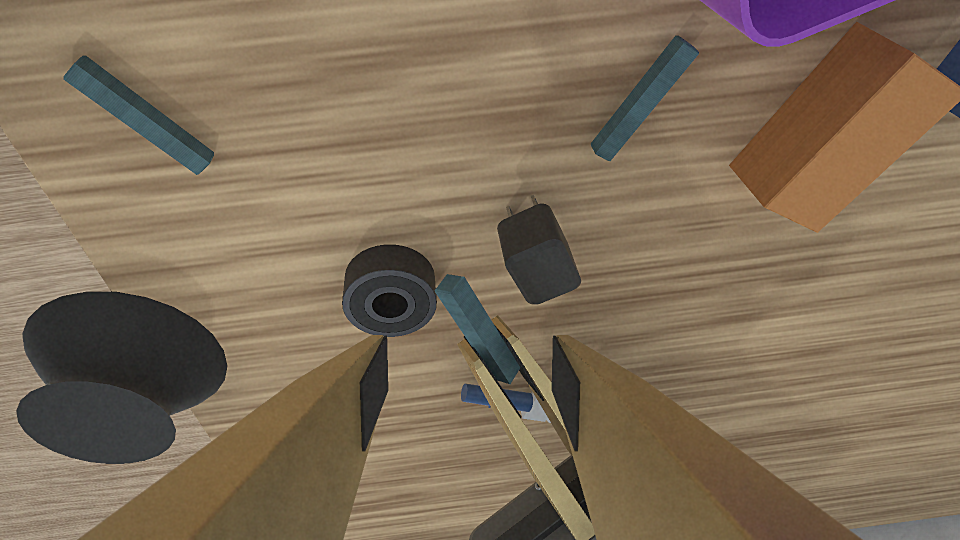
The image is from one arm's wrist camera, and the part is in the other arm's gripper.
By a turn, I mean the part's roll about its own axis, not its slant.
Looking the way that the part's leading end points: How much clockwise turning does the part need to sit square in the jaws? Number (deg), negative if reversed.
-28

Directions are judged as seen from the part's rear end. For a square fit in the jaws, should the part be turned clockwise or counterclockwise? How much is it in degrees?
28° counterclockwise
